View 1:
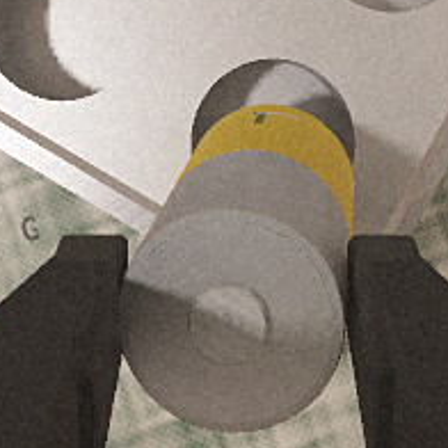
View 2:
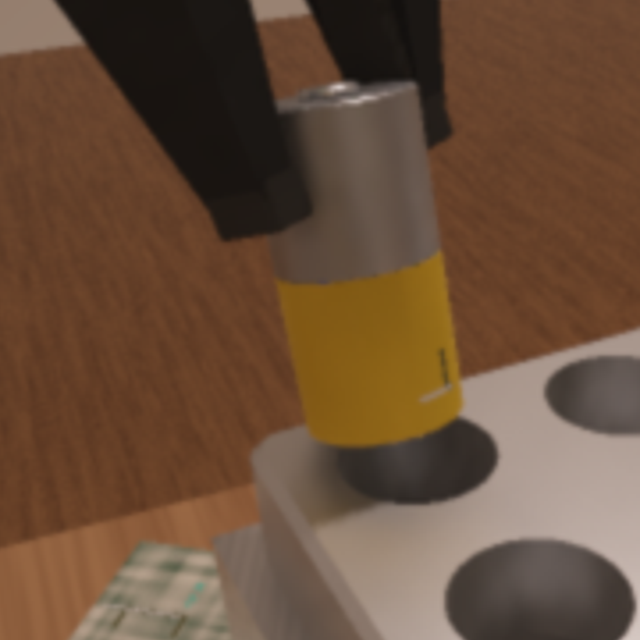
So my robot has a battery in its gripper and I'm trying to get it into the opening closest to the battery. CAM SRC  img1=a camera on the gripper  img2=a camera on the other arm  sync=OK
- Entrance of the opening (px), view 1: (273, 141)
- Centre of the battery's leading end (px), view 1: (270, 185)
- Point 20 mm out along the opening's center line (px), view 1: (277, 148)
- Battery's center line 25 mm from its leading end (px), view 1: (253, 242)
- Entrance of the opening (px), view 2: (417, 455)
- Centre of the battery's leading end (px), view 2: (385, 416)
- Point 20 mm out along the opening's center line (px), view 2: (412, 348)
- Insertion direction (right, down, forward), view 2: [0.03, 0.79, 0.62]
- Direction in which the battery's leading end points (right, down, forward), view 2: [0.14, 0.90, 0.42]
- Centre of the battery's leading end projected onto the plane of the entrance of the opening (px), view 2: (387, 442)
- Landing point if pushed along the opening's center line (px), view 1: (269, 182)

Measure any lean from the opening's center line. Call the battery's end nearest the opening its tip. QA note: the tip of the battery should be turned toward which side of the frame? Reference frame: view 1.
Left

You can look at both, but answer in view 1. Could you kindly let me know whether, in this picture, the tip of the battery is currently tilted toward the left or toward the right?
The tip is tilted toward the right.

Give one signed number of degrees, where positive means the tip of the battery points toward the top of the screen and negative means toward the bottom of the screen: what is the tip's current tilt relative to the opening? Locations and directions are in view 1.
12.7

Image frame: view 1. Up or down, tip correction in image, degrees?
Down 12.7°

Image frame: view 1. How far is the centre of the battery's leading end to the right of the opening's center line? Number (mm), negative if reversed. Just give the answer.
-0.5

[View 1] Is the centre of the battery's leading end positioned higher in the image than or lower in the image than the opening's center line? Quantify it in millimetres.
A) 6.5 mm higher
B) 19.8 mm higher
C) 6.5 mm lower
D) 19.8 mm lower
C

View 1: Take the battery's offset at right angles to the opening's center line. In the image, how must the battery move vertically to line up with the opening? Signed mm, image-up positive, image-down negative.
+6.5 mm

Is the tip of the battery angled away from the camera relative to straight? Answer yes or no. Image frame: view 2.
no

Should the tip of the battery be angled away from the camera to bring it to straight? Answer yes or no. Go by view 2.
yes
